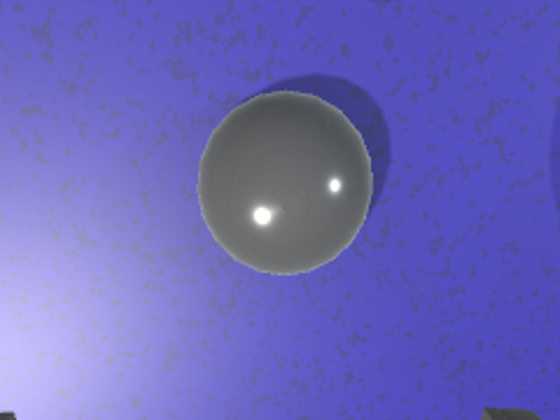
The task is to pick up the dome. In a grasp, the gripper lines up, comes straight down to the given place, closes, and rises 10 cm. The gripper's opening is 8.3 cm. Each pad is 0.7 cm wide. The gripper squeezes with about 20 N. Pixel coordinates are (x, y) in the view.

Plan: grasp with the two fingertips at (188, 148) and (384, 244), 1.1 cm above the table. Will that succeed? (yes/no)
yes
